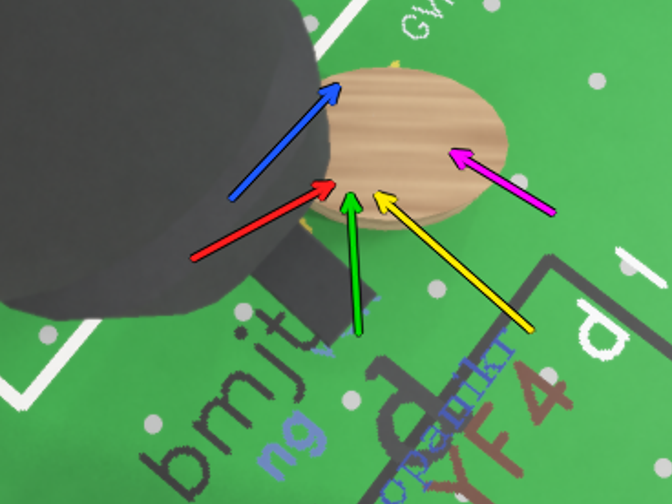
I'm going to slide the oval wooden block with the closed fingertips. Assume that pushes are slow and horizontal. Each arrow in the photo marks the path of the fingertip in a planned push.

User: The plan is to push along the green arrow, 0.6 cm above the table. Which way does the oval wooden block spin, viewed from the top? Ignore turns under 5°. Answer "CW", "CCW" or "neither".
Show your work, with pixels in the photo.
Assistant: The push goes from [358, 333] to [350, 195].
In the photo, it goes mostly up.
The center of mass is at [387, 152]. Projected to the push's height, it's at [386, 158].
The push's line passes left of the center of mass.
Pushing up, left of the center of mass, turns it clockwise.
Answer: CW
